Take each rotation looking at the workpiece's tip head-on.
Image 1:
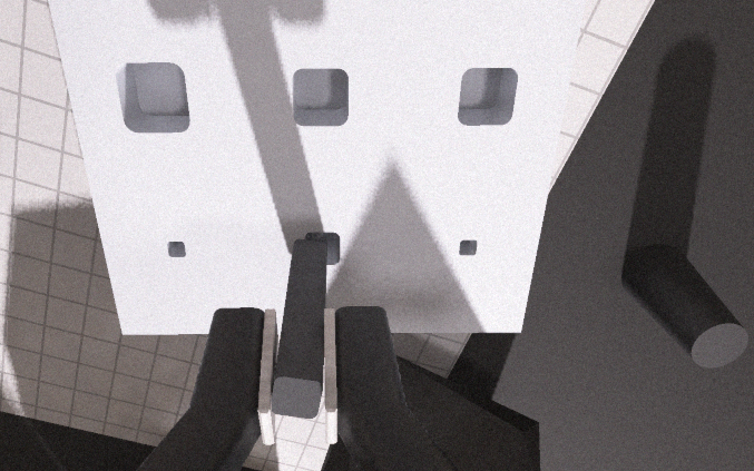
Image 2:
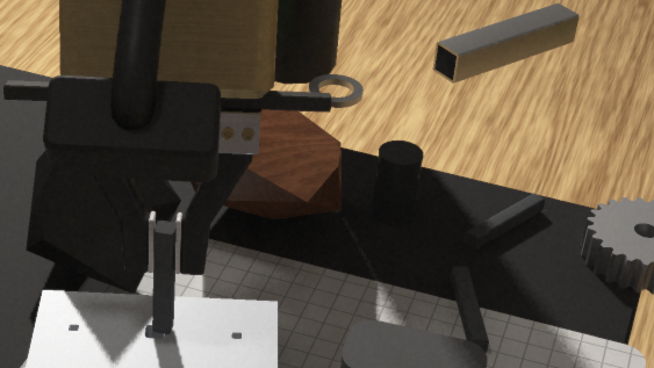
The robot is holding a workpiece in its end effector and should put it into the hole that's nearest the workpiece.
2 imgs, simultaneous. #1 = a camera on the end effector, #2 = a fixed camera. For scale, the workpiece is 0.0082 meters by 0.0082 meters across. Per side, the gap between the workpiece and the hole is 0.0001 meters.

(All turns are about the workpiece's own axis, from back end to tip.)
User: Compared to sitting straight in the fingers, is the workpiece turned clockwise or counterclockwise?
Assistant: counterclockwise
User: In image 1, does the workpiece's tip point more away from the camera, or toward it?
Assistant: away
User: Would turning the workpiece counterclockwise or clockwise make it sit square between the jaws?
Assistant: clockwise
